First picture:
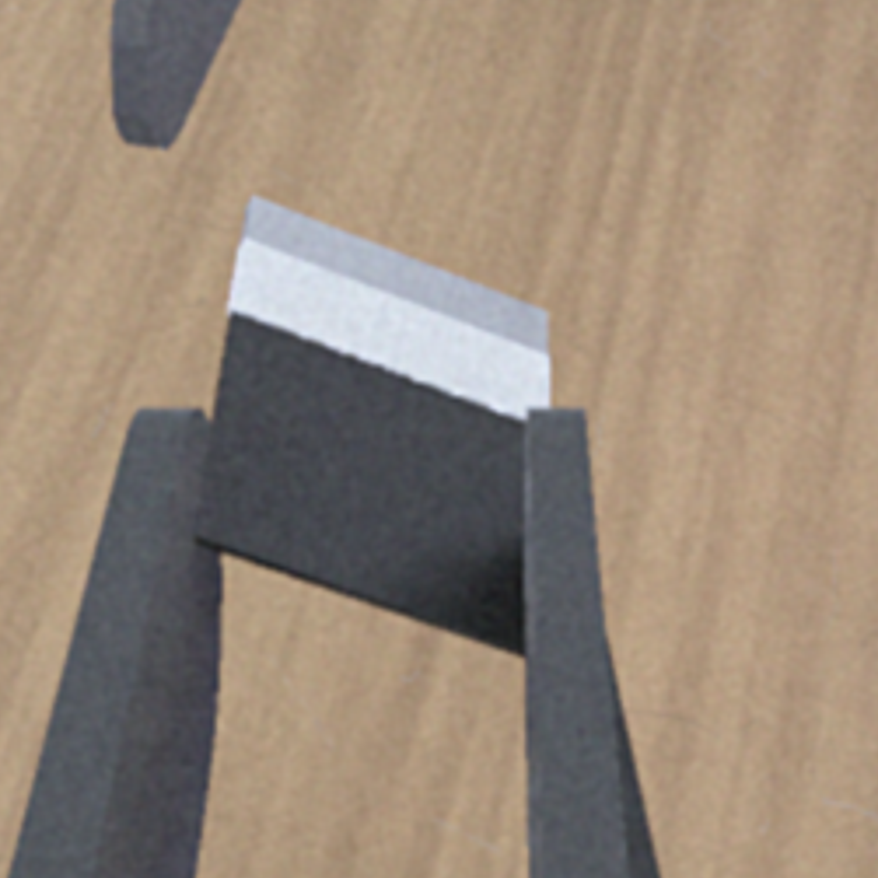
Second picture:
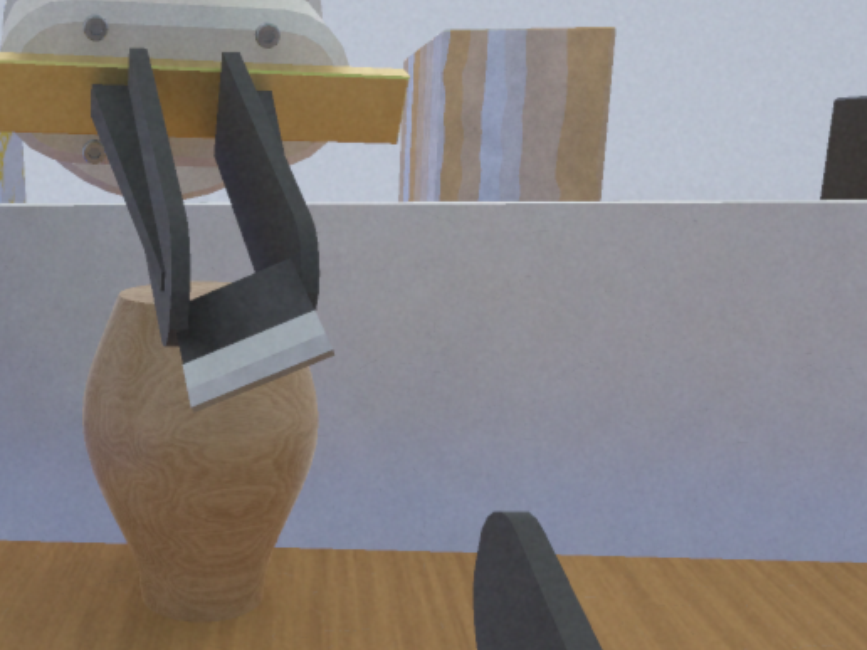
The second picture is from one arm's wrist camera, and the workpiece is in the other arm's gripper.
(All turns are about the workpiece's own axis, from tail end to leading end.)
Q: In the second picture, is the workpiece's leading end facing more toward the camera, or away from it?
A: Toward

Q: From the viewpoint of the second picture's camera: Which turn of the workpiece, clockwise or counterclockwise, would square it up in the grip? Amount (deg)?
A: 26.0° clockwise

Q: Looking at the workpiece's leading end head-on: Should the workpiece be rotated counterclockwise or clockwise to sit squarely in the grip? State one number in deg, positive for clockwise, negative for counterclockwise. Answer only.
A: 26.0

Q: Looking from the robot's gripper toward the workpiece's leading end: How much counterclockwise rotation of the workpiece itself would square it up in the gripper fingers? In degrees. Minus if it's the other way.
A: 26.0
